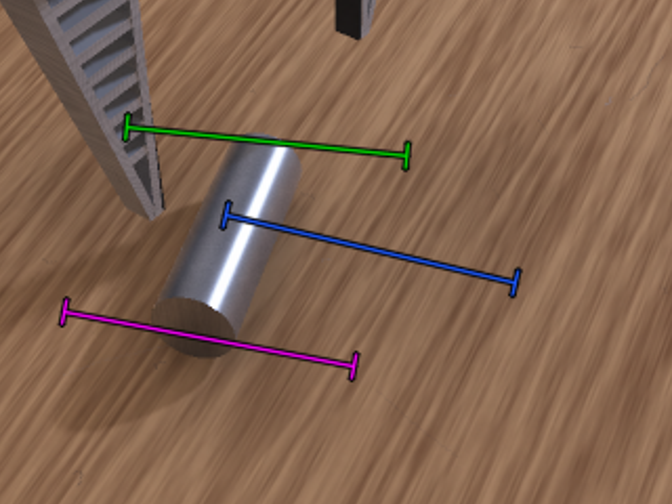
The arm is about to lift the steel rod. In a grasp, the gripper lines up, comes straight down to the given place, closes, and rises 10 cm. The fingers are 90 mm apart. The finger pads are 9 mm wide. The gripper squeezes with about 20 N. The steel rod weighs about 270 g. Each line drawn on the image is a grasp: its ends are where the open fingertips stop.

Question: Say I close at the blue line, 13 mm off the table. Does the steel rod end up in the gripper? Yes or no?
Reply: No
